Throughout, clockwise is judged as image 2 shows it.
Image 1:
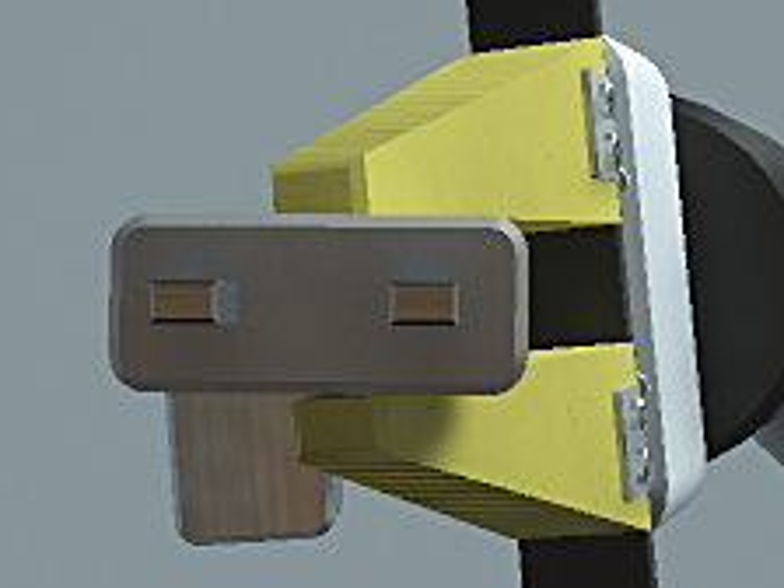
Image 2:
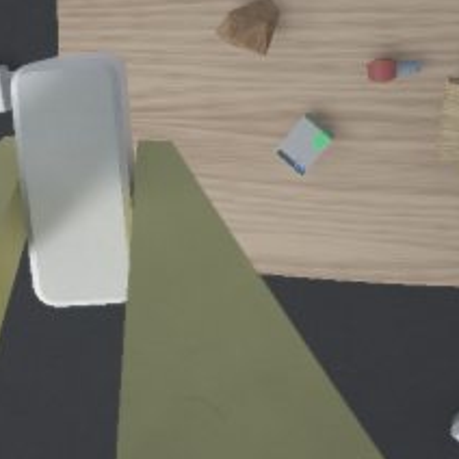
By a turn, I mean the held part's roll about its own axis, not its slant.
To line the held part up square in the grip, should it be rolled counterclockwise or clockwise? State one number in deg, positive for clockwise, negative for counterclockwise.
6
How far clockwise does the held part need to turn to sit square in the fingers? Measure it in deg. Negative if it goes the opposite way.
6
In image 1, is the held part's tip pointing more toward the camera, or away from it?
Toward
